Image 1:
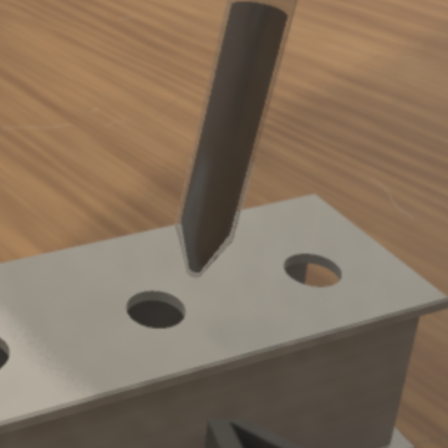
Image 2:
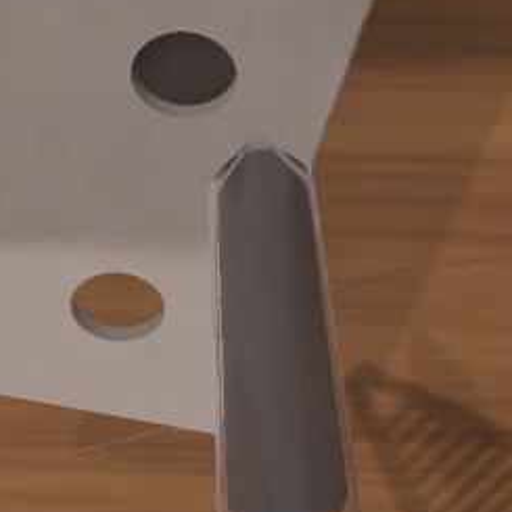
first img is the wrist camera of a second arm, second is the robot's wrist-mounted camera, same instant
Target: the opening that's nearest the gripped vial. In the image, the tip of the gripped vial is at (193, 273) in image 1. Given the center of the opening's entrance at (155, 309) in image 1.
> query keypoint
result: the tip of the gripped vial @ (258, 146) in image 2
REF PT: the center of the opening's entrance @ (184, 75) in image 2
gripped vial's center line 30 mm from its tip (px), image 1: (240, 86)

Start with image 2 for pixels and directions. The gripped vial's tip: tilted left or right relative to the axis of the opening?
left

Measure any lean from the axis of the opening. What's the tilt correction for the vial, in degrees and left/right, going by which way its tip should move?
3° right
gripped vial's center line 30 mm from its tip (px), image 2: (278, 380)
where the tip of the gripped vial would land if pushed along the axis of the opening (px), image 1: (188, 331)
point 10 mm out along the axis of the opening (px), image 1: (159, 256)
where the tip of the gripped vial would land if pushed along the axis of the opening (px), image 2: (262, 72)

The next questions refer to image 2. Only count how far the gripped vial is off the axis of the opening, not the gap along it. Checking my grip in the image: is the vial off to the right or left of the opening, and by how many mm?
Right, 6.9 mm
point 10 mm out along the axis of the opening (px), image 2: (176, 144)

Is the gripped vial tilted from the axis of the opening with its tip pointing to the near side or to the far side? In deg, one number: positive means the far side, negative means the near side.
7

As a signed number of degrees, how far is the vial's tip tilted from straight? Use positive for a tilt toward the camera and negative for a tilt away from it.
-7°

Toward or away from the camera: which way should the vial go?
Away from the camera

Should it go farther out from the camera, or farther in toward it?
Farther out from the camera, 1.0 mm.
